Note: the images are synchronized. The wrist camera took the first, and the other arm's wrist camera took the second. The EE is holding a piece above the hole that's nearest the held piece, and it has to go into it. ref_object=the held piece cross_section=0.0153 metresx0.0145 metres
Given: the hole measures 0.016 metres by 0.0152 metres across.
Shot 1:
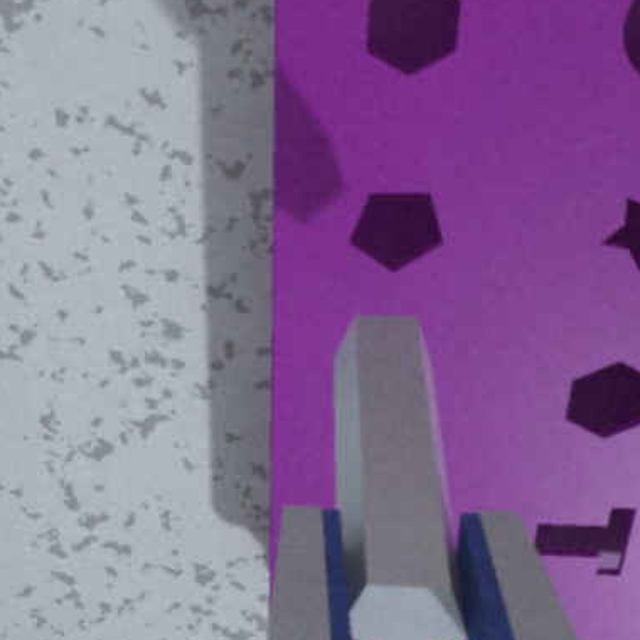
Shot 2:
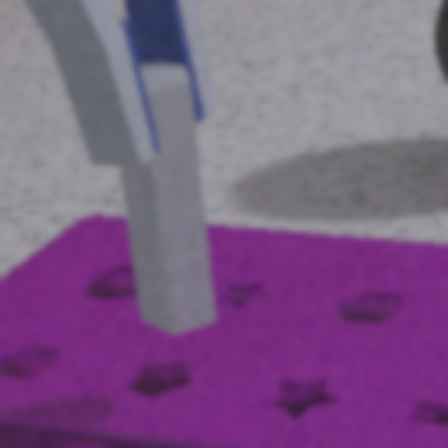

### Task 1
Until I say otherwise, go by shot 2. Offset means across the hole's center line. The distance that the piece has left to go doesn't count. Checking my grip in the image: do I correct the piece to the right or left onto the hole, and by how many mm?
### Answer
Left, 7.5 mm
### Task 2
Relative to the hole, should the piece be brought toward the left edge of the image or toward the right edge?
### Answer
It should be brought toward the left edge.
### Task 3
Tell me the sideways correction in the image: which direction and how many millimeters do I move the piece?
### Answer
Left, 7.5 mm
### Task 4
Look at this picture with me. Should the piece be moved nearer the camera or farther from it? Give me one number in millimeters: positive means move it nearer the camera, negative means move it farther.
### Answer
-9.2 mm
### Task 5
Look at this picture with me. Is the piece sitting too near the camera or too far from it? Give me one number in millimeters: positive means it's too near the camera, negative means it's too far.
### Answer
+9.2 mm
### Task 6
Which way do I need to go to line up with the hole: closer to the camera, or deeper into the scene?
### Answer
Deeper into the scene.
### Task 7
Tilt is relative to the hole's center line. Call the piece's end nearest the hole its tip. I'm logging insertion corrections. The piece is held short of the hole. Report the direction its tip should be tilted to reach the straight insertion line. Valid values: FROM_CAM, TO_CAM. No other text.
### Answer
TO_CAM
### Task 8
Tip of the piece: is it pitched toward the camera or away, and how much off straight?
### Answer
Away, 5°
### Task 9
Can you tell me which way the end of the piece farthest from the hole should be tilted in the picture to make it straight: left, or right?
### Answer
Left
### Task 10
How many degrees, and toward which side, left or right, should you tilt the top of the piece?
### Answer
4 degrees, left
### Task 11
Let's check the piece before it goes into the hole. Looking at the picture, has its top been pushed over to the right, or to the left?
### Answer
Right
